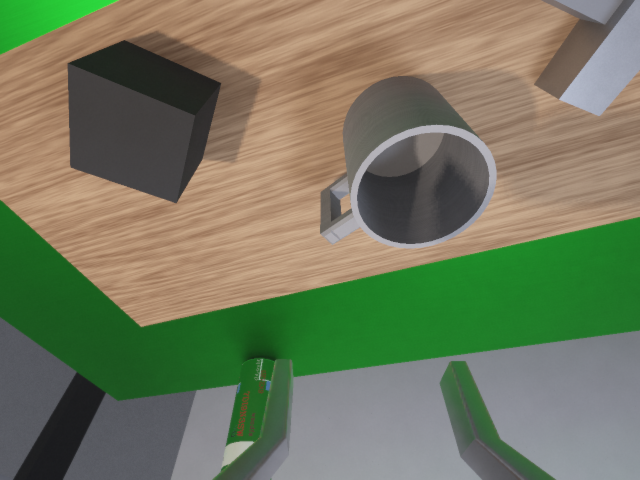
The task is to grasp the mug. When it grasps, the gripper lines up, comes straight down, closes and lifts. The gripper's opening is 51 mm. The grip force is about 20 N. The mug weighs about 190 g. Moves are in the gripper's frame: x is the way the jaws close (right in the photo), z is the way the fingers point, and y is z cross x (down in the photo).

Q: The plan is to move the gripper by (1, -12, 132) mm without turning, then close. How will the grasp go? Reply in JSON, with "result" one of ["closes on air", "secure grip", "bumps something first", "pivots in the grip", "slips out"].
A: {"result": "secure grip"}

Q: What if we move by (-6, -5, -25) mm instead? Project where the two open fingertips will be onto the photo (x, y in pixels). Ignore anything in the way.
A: (262, 449) and (451, 451)

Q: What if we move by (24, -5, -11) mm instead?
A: (369, 399) and (538, 400)

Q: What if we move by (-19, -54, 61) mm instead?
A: (246, 142) and (383, 144)

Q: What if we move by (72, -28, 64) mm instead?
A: (467, 198) and (585, 200)
